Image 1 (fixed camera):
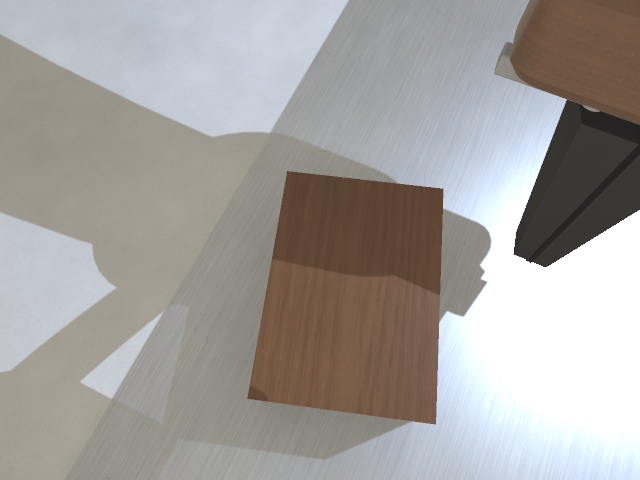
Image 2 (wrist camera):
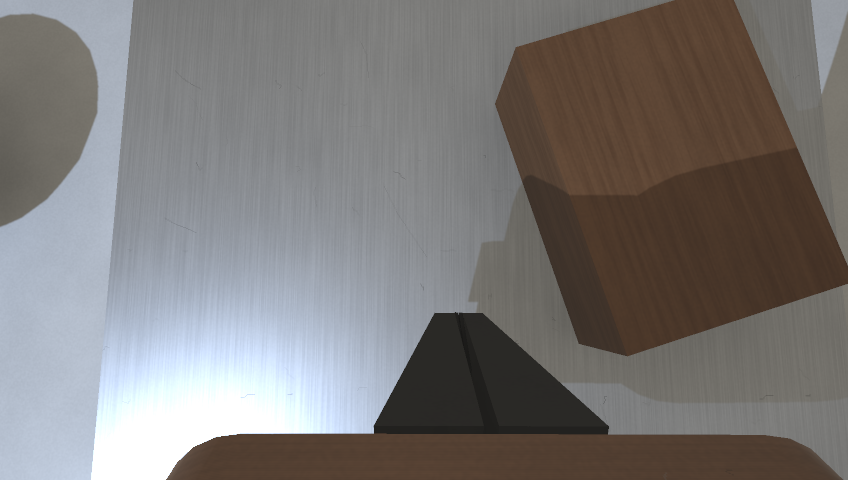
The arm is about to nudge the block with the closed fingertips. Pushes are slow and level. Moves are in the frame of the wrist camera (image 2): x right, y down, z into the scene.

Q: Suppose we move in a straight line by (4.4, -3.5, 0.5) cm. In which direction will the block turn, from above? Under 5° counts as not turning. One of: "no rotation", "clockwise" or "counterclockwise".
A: no rotation
